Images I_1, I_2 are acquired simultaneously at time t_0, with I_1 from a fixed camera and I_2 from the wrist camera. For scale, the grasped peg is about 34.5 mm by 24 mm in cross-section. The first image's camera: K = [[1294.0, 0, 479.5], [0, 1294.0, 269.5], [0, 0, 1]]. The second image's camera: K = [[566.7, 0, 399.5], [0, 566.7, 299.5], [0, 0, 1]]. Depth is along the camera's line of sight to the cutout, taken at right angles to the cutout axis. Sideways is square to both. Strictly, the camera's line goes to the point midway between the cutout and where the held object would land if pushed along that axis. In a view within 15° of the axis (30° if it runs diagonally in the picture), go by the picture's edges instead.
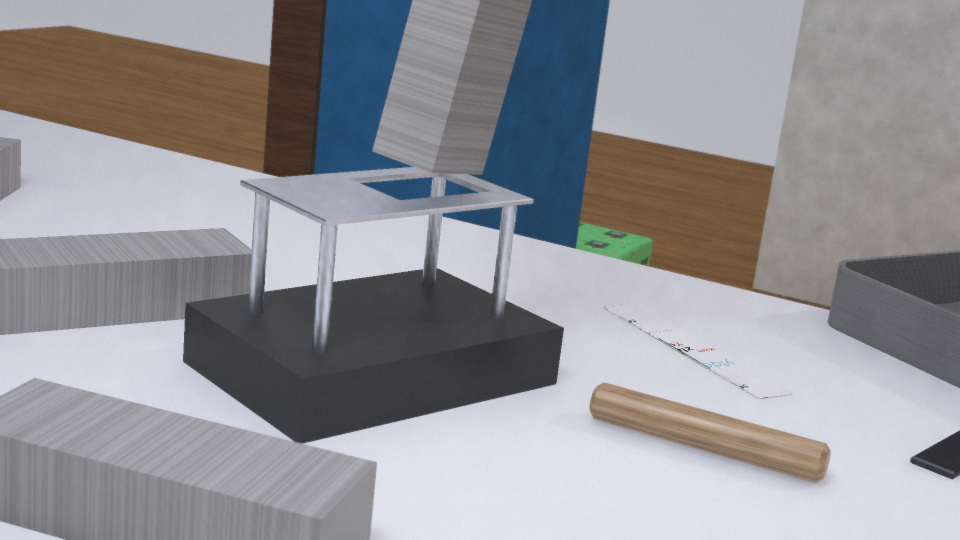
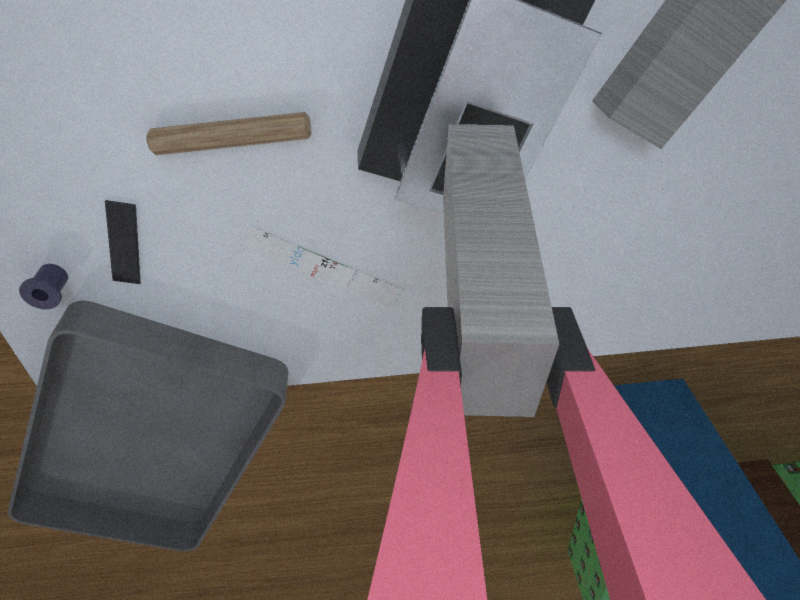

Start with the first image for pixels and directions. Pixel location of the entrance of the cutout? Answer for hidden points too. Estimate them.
x=420, y=184
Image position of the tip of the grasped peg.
x=428, y=163
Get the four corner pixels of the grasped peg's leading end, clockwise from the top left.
x=372, y=151, x=425, y=153, x=482, y=174, x=431, y=173
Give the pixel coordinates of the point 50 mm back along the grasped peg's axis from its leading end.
x=468, y=18
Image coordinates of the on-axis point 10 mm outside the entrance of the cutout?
x=423, y=156
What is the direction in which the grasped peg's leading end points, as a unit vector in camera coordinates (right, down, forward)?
[-0.27, 0.94, 0.21]
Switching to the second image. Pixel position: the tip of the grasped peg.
x=476, y=164
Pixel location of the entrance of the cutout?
x=479, y=158
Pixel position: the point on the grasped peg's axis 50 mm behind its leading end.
x=486, y=250
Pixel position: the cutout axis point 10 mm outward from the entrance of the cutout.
x=484, y=169
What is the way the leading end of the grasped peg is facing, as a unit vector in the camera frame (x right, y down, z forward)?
[0.03, -0.74, 0.68]
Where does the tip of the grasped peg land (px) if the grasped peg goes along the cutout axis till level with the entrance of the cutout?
x=472, y=155
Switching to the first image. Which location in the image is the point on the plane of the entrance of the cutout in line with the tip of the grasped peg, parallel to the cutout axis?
x=426, y=187
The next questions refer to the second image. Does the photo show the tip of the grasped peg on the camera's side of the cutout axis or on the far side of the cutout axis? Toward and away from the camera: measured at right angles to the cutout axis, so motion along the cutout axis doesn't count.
Camera's side
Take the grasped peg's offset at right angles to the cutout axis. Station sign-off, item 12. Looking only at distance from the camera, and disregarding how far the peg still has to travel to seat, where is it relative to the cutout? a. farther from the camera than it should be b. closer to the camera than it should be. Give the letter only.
b
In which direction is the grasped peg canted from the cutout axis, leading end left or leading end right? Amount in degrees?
Right, 9°
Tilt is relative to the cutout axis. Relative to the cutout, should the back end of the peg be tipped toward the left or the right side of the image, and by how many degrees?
Toward the right side, 9 degrees
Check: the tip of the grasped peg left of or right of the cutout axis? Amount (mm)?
Left, 2 mm
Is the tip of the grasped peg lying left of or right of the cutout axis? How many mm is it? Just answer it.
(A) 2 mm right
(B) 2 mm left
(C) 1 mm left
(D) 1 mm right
B
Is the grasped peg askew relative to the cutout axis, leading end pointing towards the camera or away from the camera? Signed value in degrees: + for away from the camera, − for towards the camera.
-5
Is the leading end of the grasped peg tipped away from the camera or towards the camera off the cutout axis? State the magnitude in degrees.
Towards, 5°
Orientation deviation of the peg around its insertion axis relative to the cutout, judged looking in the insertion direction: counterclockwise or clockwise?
counterclockwise
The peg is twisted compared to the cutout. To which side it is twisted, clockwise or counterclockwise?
Counterclockwise
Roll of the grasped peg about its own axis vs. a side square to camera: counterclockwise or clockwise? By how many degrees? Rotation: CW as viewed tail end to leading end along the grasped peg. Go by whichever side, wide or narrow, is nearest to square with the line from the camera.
Clockwise, 11°
